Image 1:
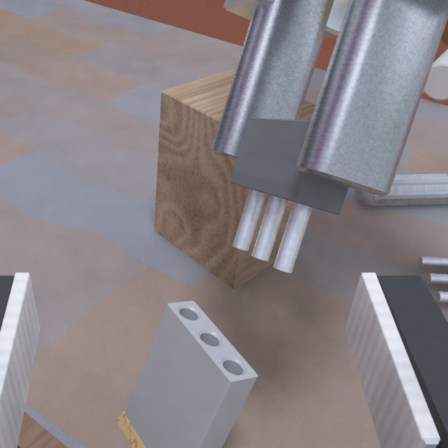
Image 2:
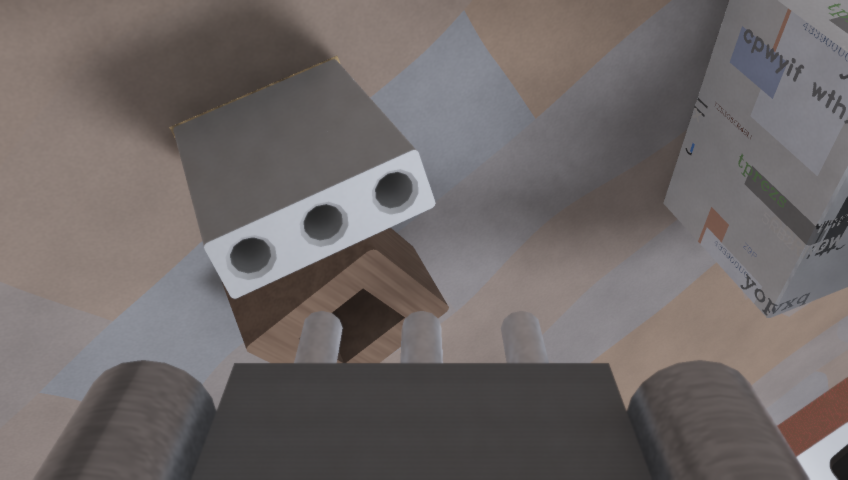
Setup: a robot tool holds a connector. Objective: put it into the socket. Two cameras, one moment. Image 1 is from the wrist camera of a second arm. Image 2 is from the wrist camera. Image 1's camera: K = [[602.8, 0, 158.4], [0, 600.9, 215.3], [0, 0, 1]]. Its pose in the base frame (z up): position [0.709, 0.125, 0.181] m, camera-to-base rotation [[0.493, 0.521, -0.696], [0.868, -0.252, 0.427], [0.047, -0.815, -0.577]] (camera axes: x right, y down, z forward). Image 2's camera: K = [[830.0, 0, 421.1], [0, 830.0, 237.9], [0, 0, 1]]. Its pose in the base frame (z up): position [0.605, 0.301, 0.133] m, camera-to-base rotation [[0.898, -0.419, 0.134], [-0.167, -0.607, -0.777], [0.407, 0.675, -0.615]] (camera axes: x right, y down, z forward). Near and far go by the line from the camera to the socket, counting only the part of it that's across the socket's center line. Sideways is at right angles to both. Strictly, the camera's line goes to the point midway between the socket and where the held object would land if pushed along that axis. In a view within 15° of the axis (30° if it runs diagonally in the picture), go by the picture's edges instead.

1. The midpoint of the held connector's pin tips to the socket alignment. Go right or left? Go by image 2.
left
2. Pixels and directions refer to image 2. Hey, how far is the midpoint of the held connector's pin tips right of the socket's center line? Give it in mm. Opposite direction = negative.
4.4
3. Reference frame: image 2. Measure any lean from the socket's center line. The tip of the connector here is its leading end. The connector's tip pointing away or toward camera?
away
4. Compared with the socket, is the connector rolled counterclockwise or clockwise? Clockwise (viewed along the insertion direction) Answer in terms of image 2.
clockwise
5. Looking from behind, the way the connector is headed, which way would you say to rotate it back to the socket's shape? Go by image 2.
Counterclockwise.
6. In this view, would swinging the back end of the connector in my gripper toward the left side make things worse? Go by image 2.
Yes
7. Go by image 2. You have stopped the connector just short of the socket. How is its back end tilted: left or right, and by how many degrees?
Left, 16°
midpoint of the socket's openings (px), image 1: (210, 338)
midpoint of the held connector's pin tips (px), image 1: (259, 258)
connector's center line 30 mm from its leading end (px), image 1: (293, 152)
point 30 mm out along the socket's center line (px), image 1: (247, 255)
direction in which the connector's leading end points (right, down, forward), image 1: [-0.29, 0.95, 0.09]
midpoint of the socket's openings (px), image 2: (324, 224)
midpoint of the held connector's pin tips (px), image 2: (421, 327)
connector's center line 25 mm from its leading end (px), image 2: (421, 465)
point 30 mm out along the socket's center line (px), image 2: (383, 334)
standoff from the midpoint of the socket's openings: 32.1 mm
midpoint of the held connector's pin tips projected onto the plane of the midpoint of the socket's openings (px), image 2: (350, 212)
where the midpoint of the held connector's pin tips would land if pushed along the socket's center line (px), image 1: (219, 347)
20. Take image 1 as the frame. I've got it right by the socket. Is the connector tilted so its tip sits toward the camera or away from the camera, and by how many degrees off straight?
Tip toward the camera, 19°
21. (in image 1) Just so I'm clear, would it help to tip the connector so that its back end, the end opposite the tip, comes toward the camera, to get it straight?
Yes
